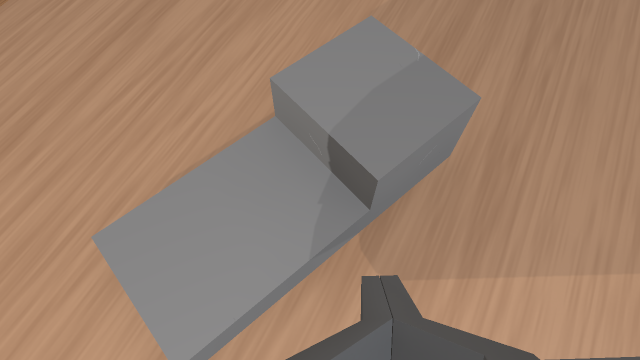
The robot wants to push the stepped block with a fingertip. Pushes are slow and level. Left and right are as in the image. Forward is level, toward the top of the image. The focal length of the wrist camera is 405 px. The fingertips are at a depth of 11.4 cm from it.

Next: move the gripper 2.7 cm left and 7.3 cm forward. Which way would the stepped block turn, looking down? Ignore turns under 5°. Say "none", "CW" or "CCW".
none

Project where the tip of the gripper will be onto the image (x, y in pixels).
(290, 105)
